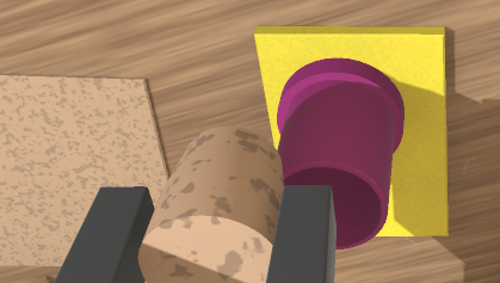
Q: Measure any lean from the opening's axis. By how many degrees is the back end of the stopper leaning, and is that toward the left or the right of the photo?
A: 2°, toward the right.
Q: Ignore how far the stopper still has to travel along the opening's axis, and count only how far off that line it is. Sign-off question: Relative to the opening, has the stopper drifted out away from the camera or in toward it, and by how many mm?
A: In toward the camera, 11.2 mm
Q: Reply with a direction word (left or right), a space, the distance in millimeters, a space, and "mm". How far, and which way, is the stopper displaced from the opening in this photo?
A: left 19.6 mm
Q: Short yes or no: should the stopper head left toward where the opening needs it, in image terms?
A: No
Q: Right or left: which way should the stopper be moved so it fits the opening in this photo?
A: right
